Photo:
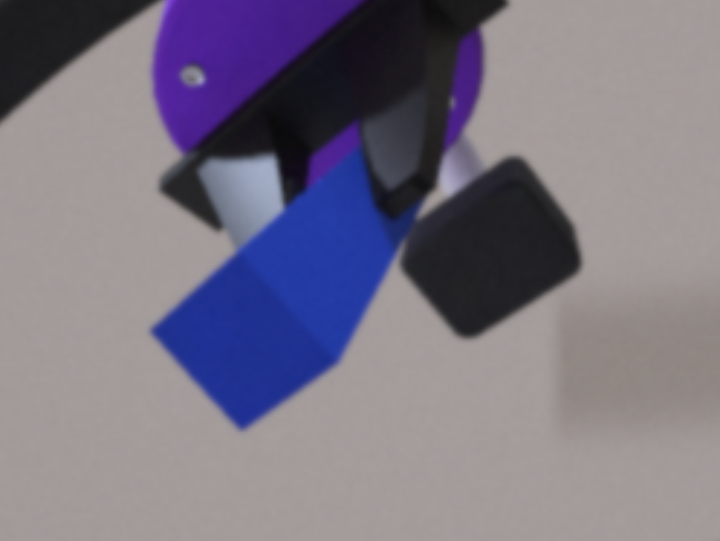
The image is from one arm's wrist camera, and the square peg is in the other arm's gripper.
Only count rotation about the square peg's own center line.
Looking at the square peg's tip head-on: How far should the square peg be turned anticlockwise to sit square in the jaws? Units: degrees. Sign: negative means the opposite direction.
-2
